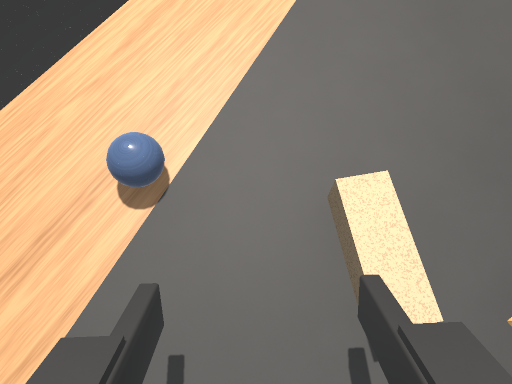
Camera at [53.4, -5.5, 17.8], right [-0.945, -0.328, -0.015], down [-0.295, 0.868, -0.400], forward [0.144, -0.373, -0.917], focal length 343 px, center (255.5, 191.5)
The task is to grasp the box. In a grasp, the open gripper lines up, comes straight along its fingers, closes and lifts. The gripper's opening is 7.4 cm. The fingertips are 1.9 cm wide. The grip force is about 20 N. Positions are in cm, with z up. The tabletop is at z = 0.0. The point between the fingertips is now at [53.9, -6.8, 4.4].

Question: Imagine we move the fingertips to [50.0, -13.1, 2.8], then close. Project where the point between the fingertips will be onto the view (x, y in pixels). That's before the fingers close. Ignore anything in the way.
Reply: [380, 199]

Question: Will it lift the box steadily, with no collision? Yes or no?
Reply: Yes
